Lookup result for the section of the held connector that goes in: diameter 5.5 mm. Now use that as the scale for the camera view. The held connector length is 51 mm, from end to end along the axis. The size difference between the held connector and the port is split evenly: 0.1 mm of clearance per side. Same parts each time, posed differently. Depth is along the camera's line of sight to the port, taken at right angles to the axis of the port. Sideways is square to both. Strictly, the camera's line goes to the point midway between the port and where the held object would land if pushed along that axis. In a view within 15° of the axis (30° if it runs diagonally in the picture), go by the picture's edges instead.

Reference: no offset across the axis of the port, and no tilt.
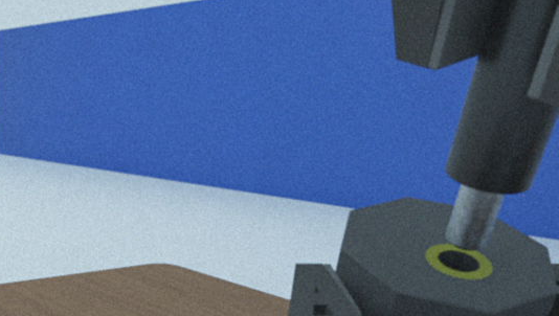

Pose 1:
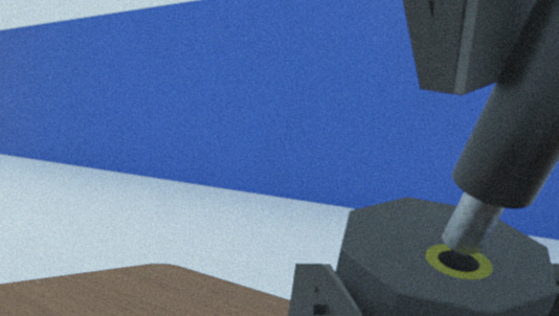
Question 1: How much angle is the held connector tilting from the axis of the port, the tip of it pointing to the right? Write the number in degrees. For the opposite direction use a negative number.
-8
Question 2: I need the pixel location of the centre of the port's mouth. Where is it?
[458, 261]

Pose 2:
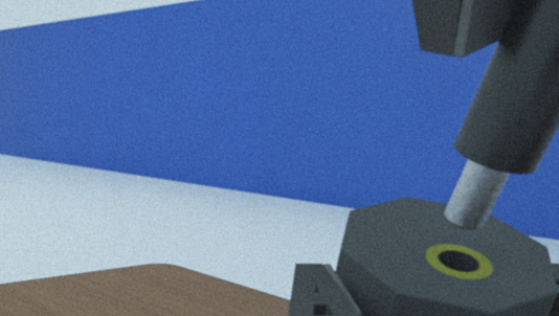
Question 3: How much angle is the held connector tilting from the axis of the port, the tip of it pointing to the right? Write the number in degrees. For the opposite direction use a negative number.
-6
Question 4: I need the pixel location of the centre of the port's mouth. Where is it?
[458, 261]

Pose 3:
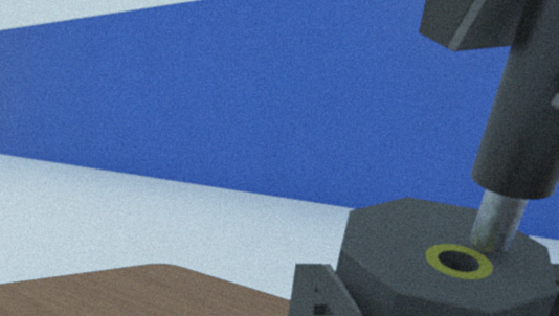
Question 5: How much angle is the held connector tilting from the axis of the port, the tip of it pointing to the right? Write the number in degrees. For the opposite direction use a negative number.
0
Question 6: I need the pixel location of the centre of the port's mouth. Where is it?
[458, 261]

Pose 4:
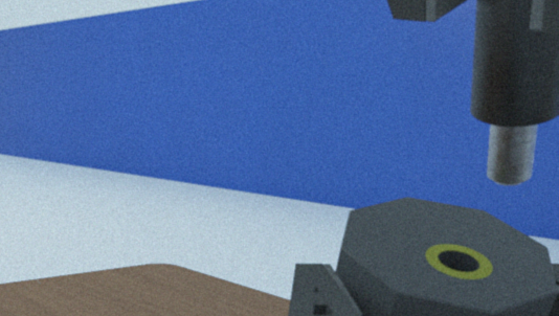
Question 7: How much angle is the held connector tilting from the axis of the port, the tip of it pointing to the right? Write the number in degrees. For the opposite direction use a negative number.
11
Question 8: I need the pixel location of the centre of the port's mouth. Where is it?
[458, 261]

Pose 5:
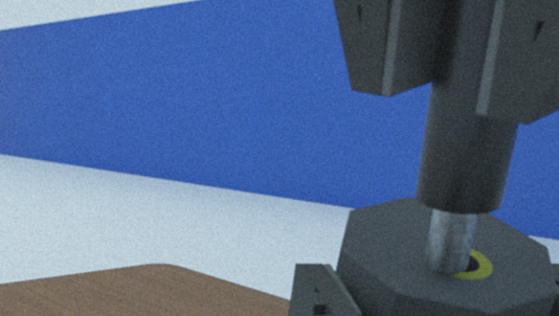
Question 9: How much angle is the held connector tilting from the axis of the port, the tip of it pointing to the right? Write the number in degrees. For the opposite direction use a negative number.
6
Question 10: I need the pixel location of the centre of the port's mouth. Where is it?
[458, 261]

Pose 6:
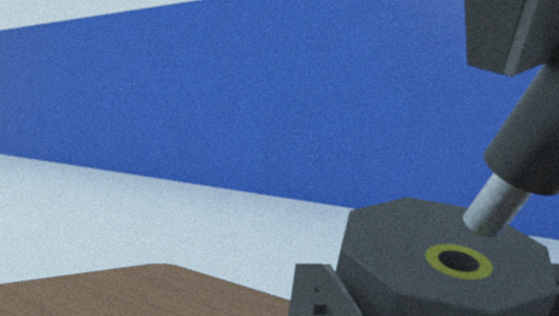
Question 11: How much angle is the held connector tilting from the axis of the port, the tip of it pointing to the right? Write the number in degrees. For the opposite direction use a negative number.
-14
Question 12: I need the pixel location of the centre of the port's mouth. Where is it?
[458, 261]

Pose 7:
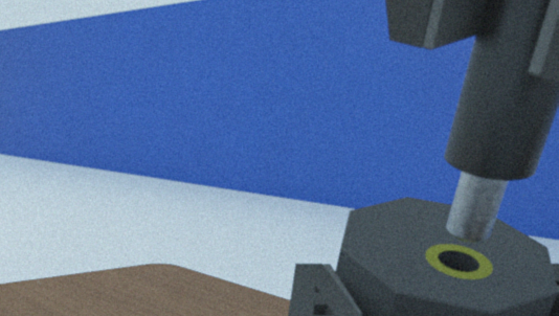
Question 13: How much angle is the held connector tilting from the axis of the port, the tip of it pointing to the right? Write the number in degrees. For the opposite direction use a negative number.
1
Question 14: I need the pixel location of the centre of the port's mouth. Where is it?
[458, 261]
